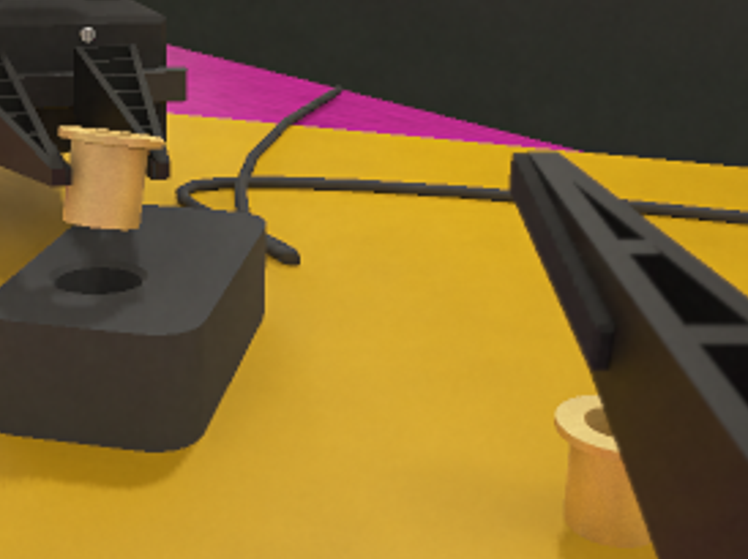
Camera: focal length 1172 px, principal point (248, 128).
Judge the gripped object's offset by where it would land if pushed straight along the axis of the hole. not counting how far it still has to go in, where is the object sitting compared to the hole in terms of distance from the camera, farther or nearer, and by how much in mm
nearer, 4.6 mm
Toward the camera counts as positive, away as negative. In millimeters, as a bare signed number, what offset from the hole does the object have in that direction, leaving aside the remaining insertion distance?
4.6
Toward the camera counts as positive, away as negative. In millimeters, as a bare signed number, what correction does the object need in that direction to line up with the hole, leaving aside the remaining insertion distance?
-4.6
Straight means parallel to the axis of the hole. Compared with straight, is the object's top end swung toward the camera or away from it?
The top end is swung away from the camera.
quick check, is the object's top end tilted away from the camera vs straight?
yes
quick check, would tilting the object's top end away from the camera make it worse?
yes
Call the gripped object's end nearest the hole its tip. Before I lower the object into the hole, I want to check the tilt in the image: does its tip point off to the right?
No
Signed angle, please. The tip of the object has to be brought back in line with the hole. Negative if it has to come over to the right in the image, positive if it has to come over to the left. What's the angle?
-7°
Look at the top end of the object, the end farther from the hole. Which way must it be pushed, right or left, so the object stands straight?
Left
